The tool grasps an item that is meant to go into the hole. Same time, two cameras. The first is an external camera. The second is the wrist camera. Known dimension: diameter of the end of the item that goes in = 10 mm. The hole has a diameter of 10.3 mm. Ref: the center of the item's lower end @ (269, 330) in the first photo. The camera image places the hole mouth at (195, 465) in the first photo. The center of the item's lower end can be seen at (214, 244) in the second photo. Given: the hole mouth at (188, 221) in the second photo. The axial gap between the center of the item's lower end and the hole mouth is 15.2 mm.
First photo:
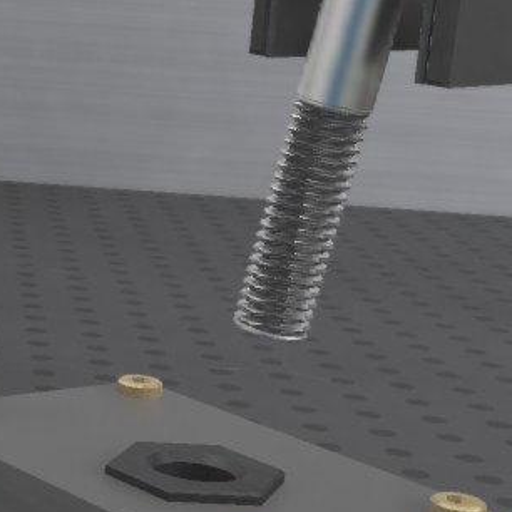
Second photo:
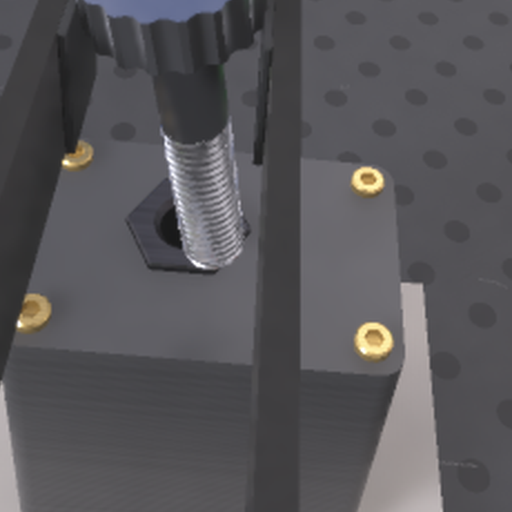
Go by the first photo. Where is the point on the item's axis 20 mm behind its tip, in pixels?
(310, 185)

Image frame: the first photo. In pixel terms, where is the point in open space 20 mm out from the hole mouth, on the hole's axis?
(213, 312)

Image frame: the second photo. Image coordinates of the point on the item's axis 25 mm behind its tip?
(199, 144)

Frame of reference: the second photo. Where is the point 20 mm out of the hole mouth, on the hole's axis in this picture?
(193, 146)

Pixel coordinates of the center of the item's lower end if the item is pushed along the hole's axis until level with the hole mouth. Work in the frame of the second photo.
(209, 299)

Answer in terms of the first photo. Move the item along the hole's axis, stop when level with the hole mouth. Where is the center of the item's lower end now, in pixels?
(255, 440)

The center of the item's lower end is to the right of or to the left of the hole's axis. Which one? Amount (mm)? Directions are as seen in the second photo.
5 mm right

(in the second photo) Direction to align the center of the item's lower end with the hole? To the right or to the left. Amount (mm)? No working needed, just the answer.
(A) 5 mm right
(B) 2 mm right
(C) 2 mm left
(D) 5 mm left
D

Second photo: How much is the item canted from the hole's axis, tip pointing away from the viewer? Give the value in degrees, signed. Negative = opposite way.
4

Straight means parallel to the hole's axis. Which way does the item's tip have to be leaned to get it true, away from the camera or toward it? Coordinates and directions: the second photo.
Toward

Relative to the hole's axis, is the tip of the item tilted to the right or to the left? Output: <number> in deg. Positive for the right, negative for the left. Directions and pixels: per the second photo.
8

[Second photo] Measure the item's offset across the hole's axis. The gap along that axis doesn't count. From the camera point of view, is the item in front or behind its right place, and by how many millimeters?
In front, 16 mm

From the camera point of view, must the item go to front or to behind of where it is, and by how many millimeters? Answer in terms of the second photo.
To behind, 16 mm
